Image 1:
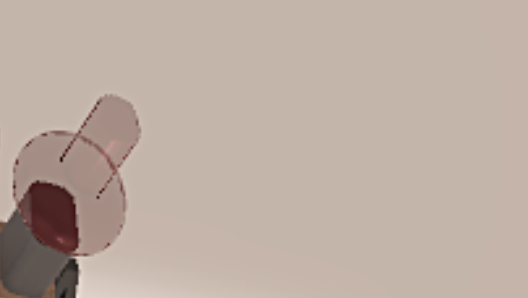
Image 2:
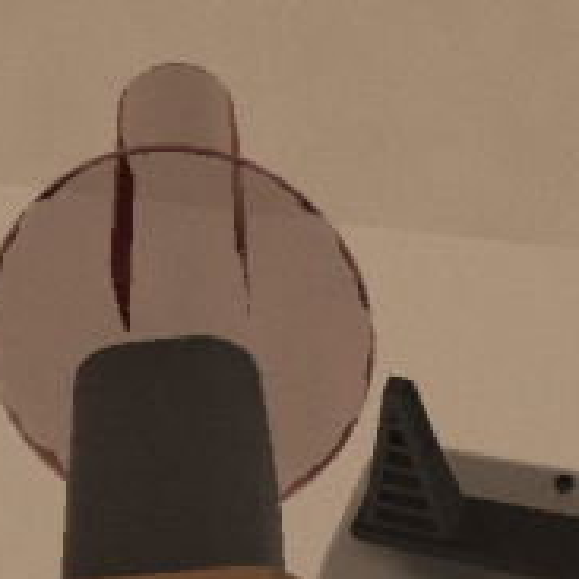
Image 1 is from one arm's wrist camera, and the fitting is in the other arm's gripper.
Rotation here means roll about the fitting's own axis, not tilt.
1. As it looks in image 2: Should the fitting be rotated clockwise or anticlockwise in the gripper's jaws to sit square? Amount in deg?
Clockwise, 8°
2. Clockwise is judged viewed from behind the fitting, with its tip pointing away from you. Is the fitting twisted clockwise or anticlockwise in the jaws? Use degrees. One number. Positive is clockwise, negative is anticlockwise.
-8
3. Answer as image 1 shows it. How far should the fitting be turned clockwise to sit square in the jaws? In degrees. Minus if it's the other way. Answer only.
-8
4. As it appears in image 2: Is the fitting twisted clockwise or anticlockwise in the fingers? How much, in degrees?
Anticlockwise, 8°
